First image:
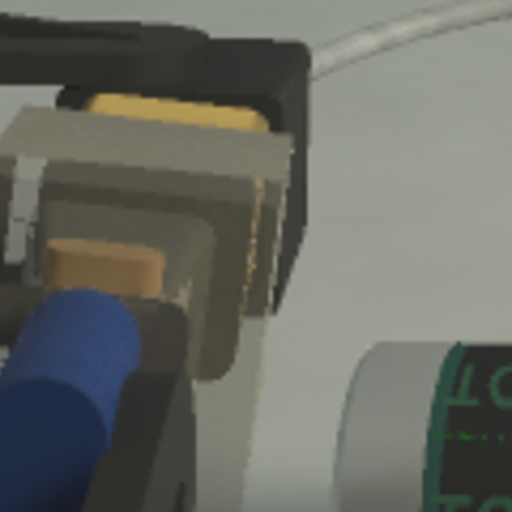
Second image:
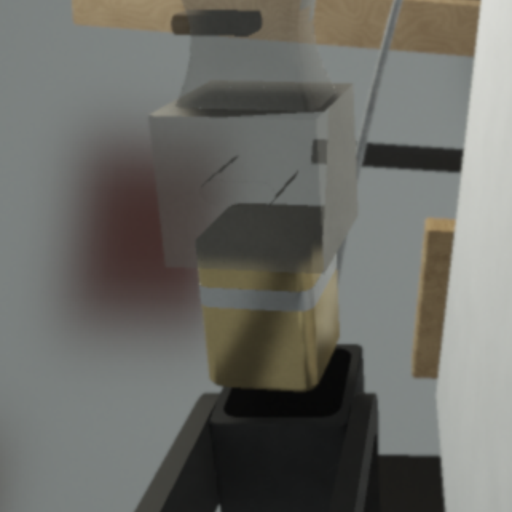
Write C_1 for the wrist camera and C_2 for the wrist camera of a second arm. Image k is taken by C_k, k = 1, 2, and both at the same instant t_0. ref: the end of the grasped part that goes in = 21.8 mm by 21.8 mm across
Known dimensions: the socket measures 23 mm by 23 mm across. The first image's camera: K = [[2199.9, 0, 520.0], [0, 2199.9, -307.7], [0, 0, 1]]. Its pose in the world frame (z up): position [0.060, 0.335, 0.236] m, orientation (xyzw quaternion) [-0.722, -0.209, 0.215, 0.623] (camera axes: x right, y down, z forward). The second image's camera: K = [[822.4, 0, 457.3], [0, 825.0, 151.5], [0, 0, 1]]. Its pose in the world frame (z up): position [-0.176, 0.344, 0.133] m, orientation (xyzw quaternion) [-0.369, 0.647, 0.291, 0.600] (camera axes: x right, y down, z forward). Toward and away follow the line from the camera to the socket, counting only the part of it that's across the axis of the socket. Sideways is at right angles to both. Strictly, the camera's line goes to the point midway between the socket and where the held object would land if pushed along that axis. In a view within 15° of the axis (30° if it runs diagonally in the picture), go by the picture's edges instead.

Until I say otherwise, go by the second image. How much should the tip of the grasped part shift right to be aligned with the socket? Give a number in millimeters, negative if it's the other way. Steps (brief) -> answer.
Tip at (277, 359), socket at (290, 380)
Gap along the axis ≈ 4.6 mm
Pushed straight in, it lands at (279, 378)
Its miss has a component of 11.0 px left
Scale that way ≈ 5.03 px/mm
Offset = 11.0 / 5.03 = 2.2 mm
Answer: +2.2

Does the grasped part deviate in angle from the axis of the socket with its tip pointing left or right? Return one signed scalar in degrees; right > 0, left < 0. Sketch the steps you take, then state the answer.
Tip at (277, 359)
50 mm back along its center line: (260, 121)
If it were straight, that would be at (256, 125)
The difference has a component of 4.3 px right
At about 5.61 px/mm, that's 4.3 / 5.61 = 0.8 mm
Its rear end leans asin(0.8 / 50) = 1° that way, so its tip points left
Answer: -1

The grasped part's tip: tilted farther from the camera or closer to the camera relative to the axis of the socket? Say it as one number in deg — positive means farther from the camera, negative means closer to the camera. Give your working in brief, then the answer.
Tip at (277, 359)
50 mm back along its center line: (260, 121)
If it were straight, that would be at (256, 125)
The difference has a component of 4.8 px farther from the camera
At about 1.72 px/mm, that's 4.8 / 1.72 = 2.8 mm
Its rear end leans asin(2.8 / 50) = 3° that way, so its tip points closer to the camera
Answer: -3

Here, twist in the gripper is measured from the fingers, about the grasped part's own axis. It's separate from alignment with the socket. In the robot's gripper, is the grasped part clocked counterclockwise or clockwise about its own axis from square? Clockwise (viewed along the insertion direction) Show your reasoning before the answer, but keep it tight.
Across its tip, its midline runs from (228, 356) to (327, 362)
Square in the fingers, that would run from (226, 359) to (328, 359)
So it's rolled about 6° clockwise
Answer: clockwise

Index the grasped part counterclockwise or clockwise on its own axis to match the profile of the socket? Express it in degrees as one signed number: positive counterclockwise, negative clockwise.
+6

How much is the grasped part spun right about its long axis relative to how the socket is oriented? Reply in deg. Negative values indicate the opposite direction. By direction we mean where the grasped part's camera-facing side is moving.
-6
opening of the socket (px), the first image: (167, 203)
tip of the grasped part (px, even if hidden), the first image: (167, 192)
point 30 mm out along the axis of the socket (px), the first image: (121, 278)
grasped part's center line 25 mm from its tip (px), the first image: (143, 255)
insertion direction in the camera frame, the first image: [0.00, -0.03, 1.00]
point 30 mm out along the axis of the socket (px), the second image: (279, 248)
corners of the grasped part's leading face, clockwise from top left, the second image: (245, 331), (339, 336), (314, 392), (208, 385)
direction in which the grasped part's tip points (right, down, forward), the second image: [0.00, 0.95, 0.30]
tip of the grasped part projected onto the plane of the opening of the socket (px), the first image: (173, 182)
